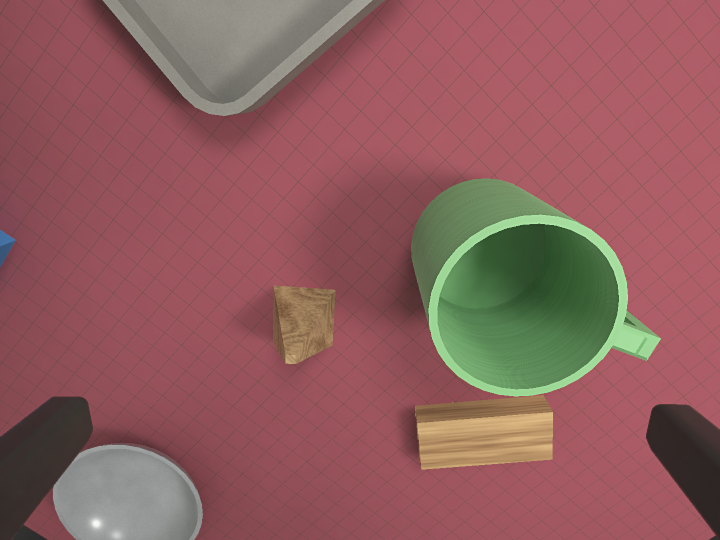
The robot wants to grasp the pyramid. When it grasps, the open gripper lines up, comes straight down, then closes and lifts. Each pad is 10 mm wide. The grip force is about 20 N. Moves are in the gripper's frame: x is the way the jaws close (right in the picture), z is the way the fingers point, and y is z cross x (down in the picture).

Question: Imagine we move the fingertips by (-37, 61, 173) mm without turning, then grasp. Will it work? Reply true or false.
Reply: true

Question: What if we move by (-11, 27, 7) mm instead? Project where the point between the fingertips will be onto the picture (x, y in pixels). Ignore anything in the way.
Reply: (313, 506)

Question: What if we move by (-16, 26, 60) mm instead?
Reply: (315, 373)
